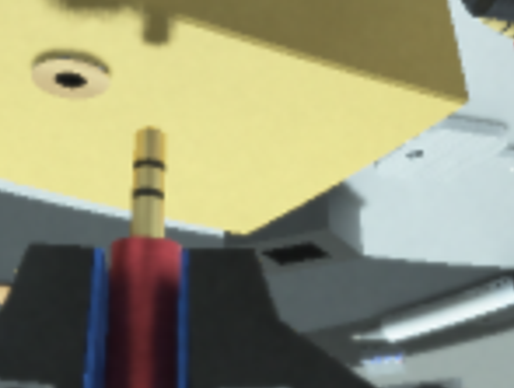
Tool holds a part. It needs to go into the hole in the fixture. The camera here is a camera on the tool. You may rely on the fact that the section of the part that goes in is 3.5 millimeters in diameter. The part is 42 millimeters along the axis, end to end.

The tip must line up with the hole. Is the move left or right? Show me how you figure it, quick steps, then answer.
Tip at (150, 131), hole at (70, 79)
Gap along the axis ≈ 8.1 mm
Pushed straight in, it lands at (152, 69)
Its miss has a component of 81.5 px right
Scale that way ≈ 8.46 px/mm
Offset = 81.5 / 8.46 = 9.6 mm
Final answer: Left
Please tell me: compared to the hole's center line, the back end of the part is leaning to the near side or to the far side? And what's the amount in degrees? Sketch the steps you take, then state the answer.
If it were straight, the part would be seen about 63° from end-on
It's seen about 63° from end-on
Its back end leans 63 - 63 = 0°
Final answer: 0 deg
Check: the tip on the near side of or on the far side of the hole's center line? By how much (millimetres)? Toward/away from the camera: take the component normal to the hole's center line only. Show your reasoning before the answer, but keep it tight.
Tip at (150, 131), hole at (70, 79)
Gap along the axis ≈ 8.1 mm
Pushed straight in, it lands at (152, 69)
Its miss has a component of 16.7 px to the near side
Scale that way ≈ 4.18 px/mm
Offset = 16.7 / 4.18 = 4.0 mm
Final answer: 4.0 mm to the near side
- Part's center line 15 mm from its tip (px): (145, 256)
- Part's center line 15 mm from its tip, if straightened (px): (145, 256)
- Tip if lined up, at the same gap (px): (64, 139)
